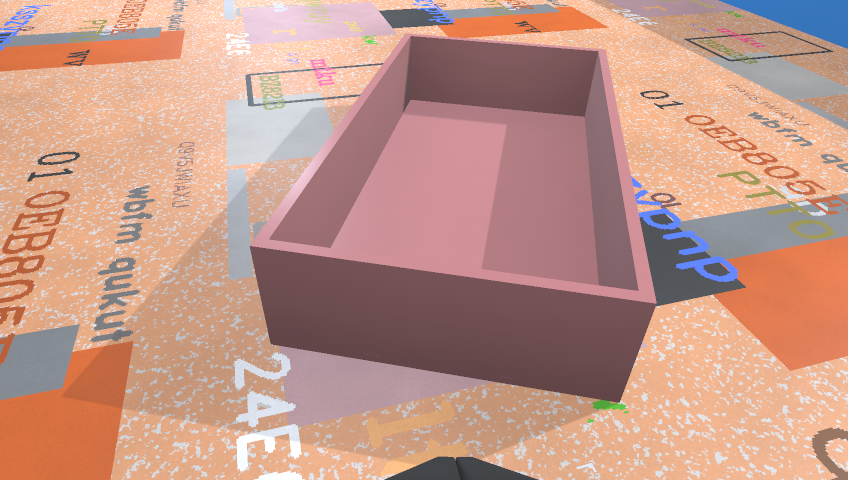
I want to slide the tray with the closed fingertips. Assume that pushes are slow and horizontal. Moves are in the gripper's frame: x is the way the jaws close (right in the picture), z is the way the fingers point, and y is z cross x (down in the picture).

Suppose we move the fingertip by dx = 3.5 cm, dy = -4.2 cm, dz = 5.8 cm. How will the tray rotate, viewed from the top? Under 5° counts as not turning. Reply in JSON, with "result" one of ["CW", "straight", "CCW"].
{"result": "CCW"}

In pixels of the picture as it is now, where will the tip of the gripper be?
(544, 276)
